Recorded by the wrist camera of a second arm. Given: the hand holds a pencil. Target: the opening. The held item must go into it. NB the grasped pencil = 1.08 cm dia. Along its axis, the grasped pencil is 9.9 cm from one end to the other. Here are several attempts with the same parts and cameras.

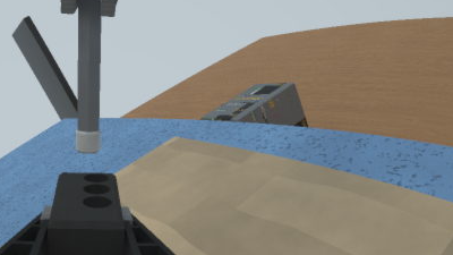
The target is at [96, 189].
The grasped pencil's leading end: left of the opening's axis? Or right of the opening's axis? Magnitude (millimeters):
4.3 mm left
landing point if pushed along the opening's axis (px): [87, 188]
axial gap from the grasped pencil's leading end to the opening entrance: 18.1 mm

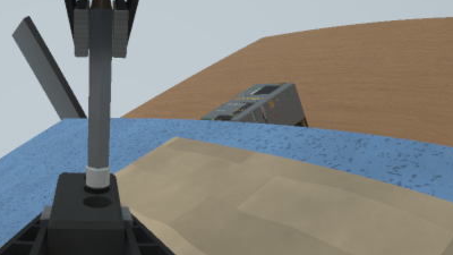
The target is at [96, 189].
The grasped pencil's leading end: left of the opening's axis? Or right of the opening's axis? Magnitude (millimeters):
0.3 mm right
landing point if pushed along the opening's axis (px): [97, 189]
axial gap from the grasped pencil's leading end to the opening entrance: 1.7 mm

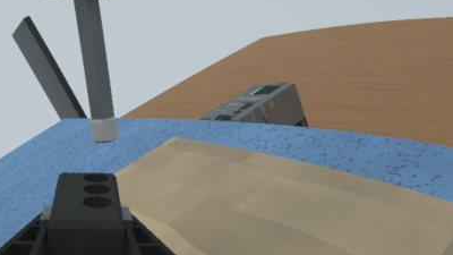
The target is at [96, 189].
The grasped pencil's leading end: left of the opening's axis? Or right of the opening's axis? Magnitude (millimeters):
3.4 mm right
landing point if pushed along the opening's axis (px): [104, 197]
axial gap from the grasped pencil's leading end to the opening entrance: 26.1 mm

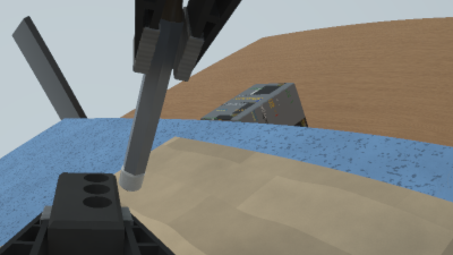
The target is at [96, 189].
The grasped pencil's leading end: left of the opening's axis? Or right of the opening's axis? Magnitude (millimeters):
15.0 mm right
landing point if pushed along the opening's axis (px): [129, 190]
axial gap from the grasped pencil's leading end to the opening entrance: 2.6 mm

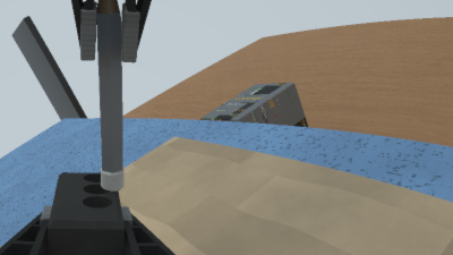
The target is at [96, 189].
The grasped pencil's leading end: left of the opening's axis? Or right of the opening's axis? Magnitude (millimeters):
7.3 mm right
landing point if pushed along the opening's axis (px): [112, 188]
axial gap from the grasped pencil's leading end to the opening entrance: 0.8 mm

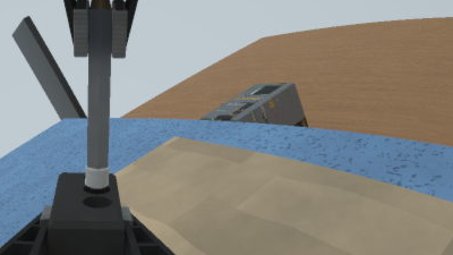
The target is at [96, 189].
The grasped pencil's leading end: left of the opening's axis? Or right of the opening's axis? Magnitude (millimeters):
0.0 mm
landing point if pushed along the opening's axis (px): [96, 189]
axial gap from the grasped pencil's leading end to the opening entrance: 1.6 mm

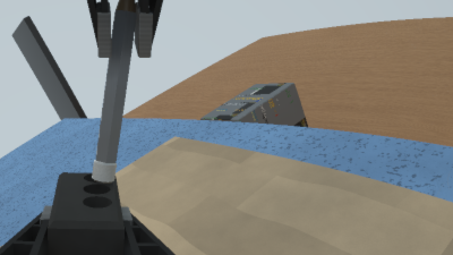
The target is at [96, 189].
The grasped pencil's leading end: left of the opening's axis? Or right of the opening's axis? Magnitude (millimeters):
2.7 mm right
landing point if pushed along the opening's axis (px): [102, 184]
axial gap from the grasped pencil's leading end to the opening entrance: 2.2 mm

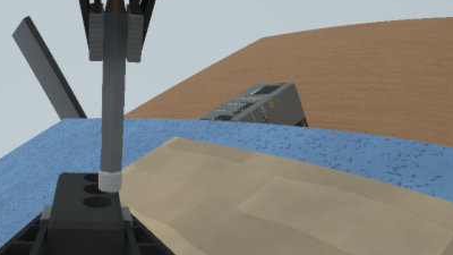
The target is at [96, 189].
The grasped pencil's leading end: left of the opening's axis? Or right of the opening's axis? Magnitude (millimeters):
6.0 mm right
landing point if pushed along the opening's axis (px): [109, 189]
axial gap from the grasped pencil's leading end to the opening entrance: 0.2 mm
